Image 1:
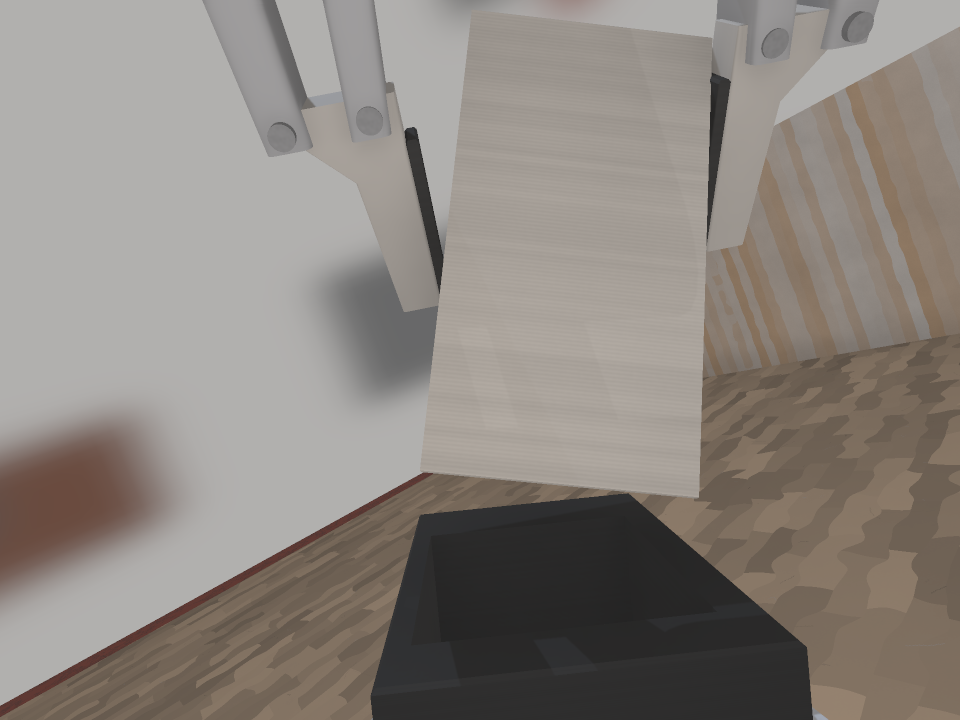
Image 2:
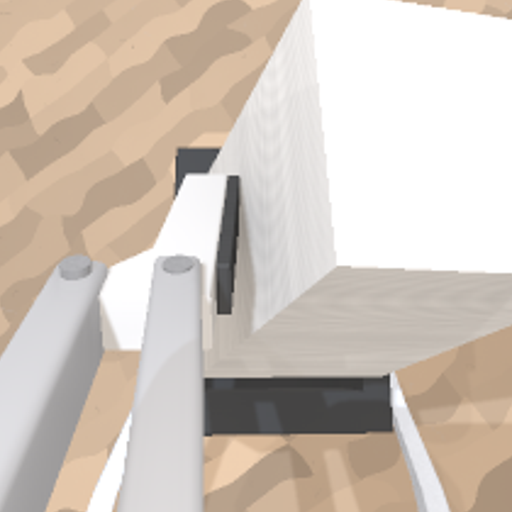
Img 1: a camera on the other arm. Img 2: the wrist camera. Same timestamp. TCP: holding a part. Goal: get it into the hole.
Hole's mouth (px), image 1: x=542, y=565
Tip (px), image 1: x=539, y=476
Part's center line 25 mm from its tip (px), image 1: x=548, y=358
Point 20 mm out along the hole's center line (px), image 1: x=533, y=467
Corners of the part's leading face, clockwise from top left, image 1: x=419, y=472, x=433, y=461, x=616, y=479, x=699, y=499
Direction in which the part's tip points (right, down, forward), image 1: [-0.10, 0.98, -0.16]
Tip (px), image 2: x=286, y=281
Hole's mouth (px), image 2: x=273, y=297
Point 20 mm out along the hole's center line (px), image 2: x=282, y=290
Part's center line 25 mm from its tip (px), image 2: x=321, y=250
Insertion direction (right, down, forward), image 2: [-0.10, 0.36, 0.93]
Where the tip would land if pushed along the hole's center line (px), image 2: x=278, y=288
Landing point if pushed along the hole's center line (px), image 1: x=546, y=559
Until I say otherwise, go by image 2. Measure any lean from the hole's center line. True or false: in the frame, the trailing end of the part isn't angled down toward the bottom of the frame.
True
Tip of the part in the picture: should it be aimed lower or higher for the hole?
higher
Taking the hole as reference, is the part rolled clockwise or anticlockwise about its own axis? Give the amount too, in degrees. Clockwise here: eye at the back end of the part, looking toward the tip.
1° anticlockwise
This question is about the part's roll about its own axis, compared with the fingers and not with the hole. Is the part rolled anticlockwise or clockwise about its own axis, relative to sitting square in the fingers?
Anticlockwise
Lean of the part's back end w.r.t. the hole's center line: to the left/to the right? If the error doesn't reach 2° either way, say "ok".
Right
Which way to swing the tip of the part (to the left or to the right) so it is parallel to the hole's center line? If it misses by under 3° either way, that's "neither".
Right
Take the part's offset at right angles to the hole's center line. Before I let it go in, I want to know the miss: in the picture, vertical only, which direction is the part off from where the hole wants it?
Up
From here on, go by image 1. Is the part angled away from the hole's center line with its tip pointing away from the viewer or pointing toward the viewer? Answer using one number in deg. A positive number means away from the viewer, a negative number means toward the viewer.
-11
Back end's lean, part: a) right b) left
a
